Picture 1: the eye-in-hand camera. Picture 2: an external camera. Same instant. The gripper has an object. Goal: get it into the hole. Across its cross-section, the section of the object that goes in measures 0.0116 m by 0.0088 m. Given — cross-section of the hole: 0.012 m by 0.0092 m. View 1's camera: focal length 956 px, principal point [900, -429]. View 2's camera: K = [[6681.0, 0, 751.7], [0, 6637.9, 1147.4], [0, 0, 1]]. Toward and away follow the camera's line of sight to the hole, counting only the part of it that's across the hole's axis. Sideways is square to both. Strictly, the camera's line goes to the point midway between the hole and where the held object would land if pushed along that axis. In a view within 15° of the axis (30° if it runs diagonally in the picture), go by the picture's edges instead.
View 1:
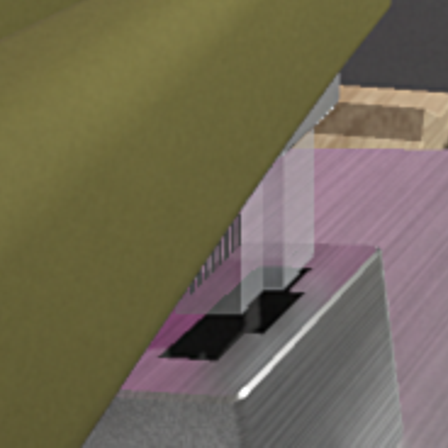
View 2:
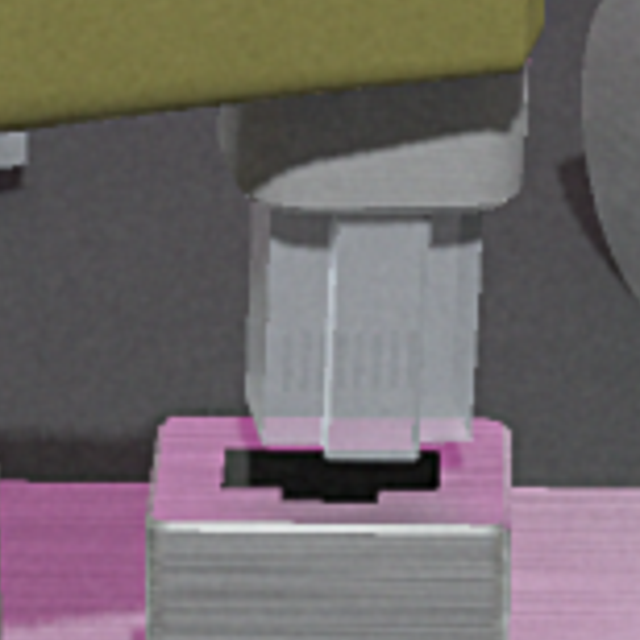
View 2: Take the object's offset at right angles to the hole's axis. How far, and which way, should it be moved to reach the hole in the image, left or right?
1.4 mm left
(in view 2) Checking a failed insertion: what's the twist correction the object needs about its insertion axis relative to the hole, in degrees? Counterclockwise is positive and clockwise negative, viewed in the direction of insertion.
-10°
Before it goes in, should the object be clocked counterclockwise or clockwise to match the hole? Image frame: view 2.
clockwise
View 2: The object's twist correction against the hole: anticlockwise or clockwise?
The twist correction is clockwise.
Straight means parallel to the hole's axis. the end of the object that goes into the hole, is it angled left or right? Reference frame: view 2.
left
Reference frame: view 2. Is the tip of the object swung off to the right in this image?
No.
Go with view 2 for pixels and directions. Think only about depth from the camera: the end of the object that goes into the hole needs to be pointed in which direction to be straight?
Toward the camera
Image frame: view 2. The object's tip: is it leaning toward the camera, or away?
away
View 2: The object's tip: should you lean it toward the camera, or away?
toward
